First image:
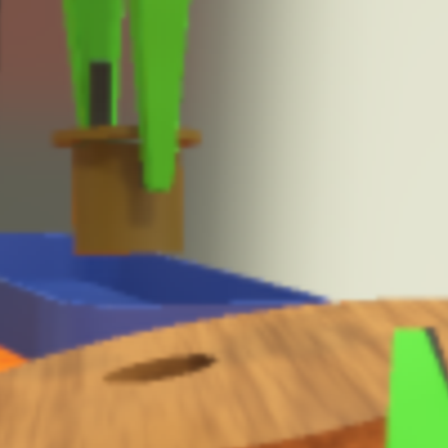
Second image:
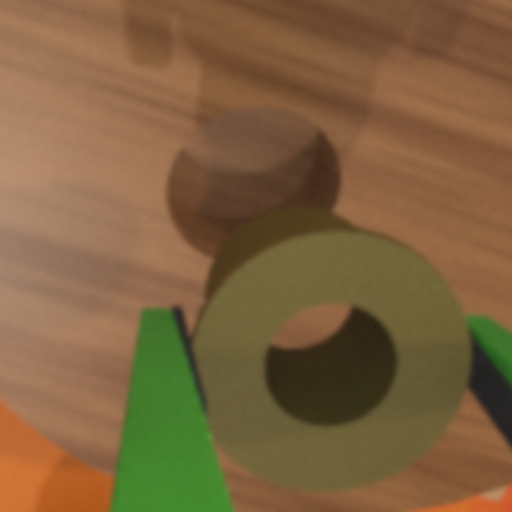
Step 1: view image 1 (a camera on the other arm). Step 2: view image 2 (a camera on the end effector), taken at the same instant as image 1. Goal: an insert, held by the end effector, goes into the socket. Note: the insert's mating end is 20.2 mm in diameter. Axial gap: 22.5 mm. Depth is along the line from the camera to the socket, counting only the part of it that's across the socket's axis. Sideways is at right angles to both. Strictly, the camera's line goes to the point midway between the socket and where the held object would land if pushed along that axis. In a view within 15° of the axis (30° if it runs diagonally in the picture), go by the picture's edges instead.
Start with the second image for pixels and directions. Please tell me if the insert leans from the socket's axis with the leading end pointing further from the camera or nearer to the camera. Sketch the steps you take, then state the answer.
Leading end at (295, 294)
20 mm back along its center line: (327, 358)
If it were straight, that would be at (335, 392)
The difference has a component of 32.5 px nearer to the camera
At about 8.3 px/mm, that's 32.5 / 8.3 = 3.9 mm
Its rear end leans asin(3.9 / 20) = 11° that way, so its leading end points further from the camera
Answer: Further

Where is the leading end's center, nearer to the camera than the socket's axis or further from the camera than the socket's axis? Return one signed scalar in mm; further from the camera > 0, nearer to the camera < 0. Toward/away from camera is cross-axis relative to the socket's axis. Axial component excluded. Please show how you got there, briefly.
The second image: leading end at (295, 294), socket at (253, 188)
The first image: leading end at (128, 253), socket at (160, 369)
Let g be the gap along the axis, d the offset away from the second image's camera, and s the offset to the right in the second image
s ≈ -0.2 mm
In the second image it looks 12.7 mm out along the axis: 0.46 g + 0.89 d = 12.7
In the first image it looks 21.8 mm out along the axis: 0.98 g - 0.13 d - 0.13 s = 21.8
Solving: g = 22.6 mm, d = 2.6 mm
Answer: +2.6
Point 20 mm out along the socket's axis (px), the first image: (141, 263)
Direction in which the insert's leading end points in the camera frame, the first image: [0.02, 1.00, 0.03]
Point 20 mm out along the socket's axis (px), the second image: (285, 264)
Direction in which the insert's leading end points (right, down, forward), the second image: [0.00, -0.32, 0.95]
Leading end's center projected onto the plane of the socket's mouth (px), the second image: (259, 205)
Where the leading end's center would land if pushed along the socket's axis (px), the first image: (150, 372)

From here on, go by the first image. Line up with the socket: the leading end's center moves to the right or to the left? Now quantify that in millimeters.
Right, 2.0 mm

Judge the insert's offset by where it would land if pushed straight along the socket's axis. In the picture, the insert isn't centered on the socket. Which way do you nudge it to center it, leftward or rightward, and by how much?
Rightward, 2.0 mm
